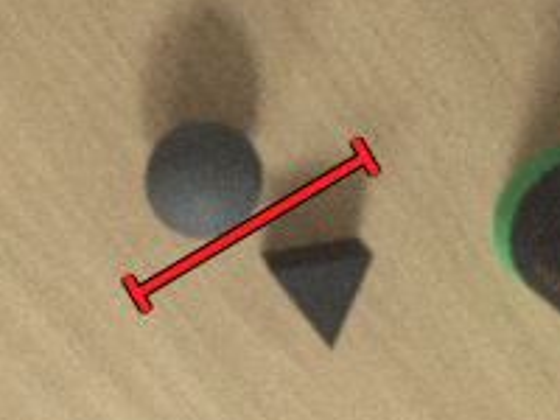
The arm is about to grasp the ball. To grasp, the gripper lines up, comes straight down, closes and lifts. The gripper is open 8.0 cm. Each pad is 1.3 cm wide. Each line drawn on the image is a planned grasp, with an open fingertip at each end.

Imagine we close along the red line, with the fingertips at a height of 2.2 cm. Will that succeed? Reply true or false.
false
